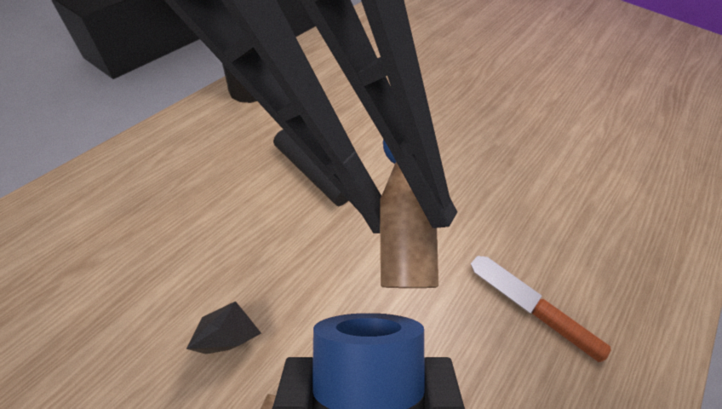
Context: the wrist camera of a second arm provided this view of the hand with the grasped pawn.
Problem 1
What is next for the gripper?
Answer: Swing the grasped pawn's tail end 8.4 degrees to the near side, pivoting on its leading end. Shift the grasped pawn 12 mm left and 12 mm to the near side. Then slide it straight in.
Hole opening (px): [368, 326]
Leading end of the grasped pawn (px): [409, 287]
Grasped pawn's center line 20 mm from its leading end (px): [408, 222]
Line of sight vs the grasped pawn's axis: 88.1 degrees
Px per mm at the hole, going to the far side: 1.0
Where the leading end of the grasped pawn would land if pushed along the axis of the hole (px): [409, 316]
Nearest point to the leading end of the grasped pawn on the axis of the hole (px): [368, 294]
